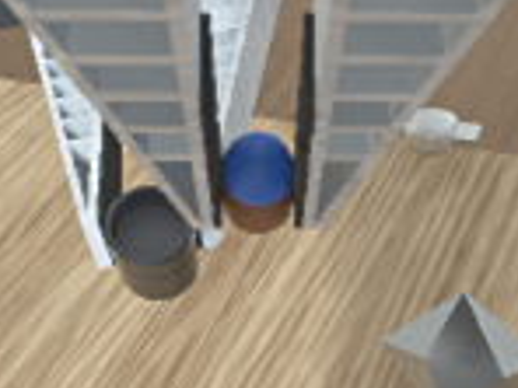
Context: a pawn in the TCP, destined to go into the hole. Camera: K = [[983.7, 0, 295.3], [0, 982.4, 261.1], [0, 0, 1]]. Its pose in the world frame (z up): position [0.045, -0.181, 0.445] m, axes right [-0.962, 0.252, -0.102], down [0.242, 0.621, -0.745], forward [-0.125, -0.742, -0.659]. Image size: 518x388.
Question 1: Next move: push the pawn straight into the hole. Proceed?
No. Tilt the pawn's rear end 11 deg away from the camera, pivoting on its leading end. Shift the pawn 21.4 mm left and 6.5 mm away from the camera. Then guide it straight in.

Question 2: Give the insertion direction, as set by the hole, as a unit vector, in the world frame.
[0.00, -0.49, -0.87]

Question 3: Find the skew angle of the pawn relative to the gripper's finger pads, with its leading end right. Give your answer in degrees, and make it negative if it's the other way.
0

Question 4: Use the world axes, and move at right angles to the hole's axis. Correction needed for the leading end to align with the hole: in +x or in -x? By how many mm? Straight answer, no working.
+x, 20.6 mm

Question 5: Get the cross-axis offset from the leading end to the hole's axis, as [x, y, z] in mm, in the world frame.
[20.6, -7.7, 4.3]

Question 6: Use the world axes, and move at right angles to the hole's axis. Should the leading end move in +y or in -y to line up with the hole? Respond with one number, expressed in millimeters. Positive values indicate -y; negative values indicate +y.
+7.7

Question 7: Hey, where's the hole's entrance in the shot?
[148, 223]

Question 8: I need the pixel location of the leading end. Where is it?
[257, 199]

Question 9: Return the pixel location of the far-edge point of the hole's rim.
[144, 189]

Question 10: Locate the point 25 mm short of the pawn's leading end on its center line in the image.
[258, 164]

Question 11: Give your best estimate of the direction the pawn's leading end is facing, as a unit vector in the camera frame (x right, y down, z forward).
[-0.04, 0.16, 0.99]

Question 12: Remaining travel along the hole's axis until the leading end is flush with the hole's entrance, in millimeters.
19.5 mm

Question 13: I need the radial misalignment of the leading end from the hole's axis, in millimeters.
22.4 mm
